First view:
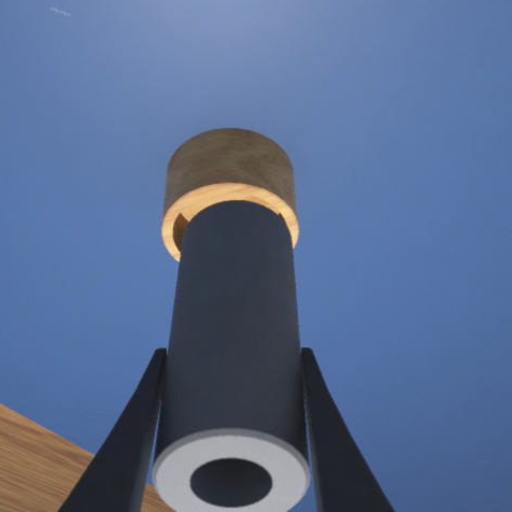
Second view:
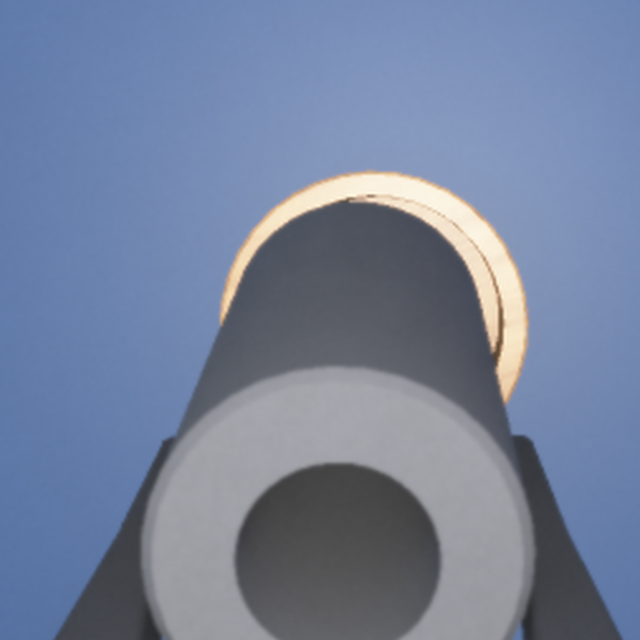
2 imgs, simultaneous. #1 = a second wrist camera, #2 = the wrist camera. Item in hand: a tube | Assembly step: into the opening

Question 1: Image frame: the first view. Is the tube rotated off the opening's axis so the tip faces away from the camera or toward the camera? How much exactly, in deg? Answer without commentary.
10.4° away

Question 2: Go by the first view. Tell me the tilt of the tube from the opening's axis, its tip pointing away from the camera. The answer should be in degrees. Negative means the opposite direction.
10.4

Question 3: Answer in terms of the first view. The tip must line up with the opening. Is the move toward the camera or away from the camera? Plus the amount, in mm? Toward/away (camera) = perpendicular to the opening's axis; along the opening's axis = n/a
0.3 mm toward
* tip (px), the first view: [237, 246]
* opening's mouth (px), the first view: [230, 235]
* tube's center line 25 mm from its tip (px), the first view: [235, 309]
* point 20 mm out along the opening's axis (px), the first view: [230, 292]
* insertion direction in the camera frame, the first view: [-0.03, -0.74, 0.67]
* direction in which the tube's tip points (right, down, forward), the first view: [-0.01, -0.61, 0.79]
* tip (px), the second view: [357, 324]
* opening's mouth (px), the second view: [373, 325]
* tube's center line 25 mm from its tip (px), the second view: [352, 383]
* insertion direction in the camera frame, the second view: [0.01, 0.00, 1.00]
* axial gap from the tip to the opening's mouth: 3.8 mm
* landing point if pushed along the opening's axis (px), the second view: [358, 322]
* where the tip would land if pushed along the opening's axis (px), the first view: [237, 235]
